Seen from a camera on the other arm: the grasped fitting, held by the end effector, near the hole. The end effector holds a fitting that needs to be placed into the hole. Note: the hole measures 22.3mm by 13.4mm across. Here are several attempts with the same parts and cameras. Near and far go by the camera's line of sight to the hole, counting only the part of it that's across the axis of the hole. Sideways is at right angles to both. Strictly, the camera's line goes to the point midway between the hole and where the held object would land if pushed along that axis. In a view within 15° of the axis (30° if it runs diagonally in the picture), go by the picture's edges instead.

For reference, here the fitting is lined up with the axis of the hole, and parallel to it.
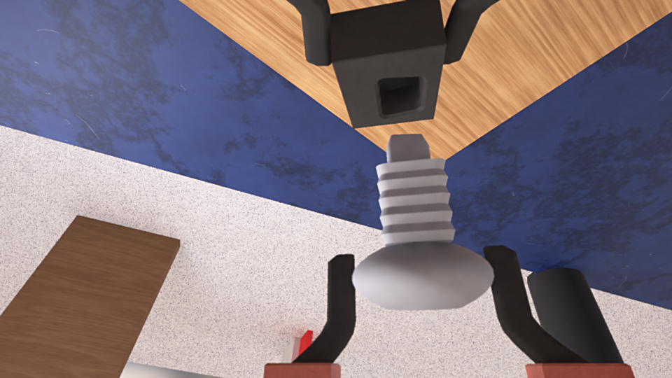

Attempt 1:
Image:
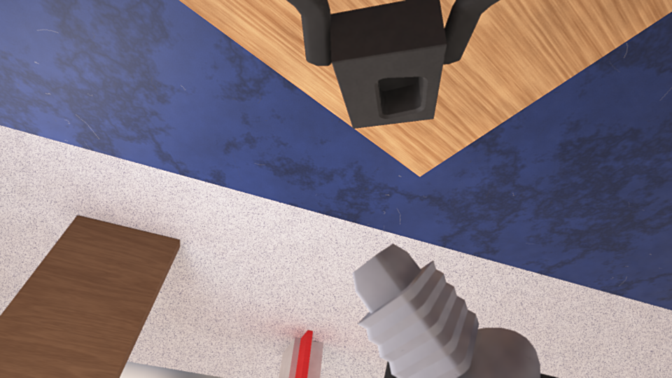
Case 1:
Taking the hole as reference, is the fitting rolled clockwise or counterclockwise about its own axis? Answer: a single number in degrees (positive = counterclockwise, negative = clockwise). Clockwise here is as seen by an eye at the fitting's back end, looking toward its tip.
23
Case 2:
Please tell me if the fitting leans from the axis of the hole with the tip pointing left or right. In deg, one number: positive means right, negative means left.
-33

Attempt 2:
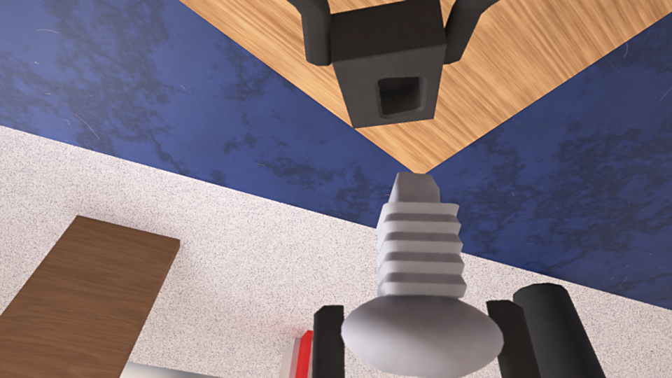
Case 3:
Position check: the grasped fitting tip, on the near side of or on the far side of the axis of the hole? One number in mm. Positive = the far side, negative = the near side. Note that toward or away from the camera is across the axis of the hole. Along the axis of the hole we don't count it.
-3
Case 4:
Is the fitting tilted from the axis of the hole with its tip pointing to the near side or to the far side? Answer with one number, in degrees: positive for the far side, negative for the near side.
6
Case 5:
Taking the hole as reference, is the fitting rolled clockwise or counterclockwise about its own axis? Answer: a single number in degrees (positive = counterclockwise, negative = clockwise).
-9
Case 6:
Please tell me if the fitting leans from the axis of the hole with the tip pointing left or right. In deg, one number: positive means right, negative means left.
3

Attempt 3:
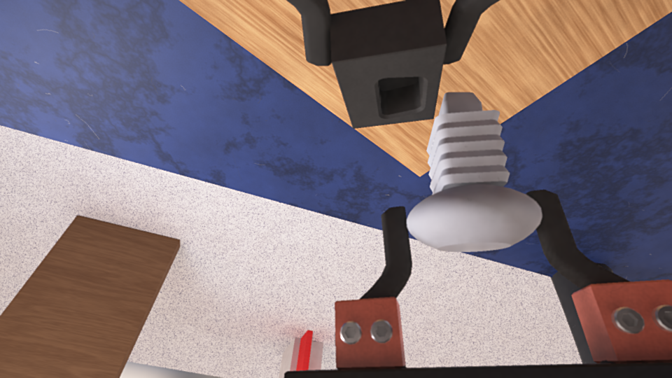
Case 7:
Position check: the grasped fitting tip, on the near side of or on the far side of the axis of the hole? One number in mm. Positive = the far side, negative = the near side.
10
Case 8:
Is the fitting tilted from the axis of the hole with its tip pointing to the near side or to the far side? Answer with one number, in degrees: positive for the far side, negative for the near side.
1
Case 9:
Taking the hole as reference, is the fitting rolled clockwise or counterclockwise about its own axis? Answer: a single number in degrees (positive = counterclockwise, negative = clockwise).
-2
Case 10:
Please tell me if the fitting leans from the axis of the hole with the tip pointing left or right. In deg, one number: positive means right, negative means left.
2

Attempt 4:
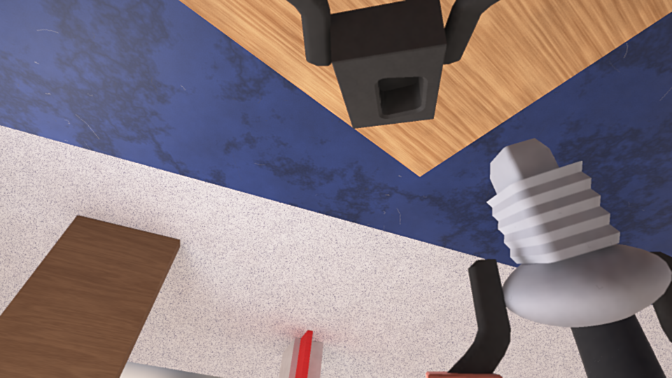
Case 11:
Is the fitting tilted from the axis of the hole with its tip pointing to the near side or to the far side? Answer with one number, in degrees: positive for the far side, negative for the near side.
-6
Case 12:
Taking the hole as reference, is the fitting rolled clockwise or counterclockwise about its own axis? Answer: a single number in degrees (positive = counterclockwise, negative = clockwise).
0
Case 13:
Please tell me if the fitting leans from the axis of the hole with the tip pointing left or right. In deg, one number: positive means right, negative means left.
-13

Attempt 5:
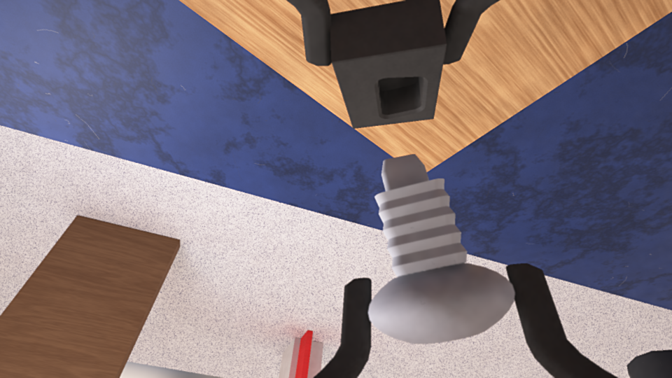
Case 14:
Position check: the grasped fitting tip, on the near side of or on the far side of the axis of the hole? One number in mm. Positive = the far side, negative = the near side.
-1
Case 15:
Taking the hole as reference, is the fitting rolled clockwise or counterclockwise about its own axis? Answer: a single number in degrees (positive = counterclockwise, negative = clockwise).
2
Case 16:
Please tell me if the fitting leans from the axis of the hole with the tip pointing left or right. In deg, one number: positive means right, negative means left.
-9

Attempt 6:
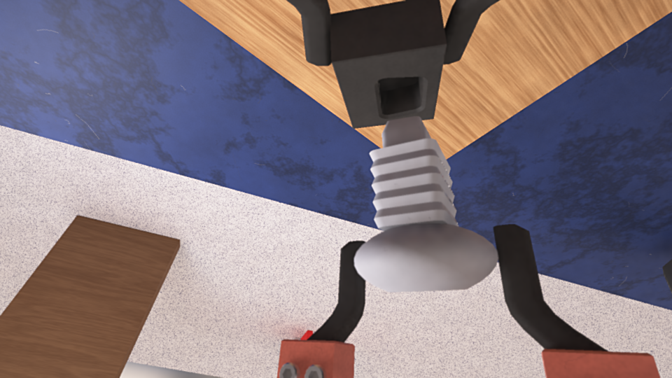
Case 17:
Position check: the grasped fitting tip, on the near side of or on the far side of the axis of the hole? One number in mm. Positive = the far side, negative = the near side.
-2
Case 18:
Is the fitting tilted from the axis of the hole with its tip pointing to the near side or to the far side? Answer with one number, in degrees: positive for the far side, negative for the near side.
0
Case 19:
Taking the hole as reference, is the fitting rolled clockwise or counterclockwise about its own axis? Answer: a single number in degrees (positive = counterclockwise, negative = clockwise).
15
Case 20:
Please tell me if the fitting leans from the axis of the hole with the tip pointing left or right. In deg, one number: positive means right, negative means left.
0

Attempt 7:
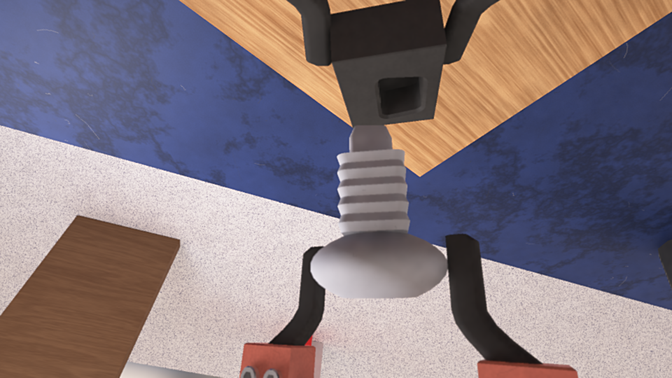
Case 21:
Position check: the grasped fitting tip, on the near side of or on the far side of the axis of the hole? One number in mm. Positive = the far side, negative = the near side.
-2
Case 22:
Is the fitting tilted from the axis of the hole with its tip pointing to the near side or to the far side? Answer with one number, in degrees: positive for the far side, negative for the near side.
0
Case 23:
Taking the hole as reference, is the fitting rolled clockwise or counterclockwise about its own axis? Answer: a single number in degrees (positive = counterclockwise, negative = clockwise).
-1
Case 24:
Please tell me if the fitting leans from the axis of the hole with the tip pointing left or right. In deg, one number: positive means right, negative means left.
1
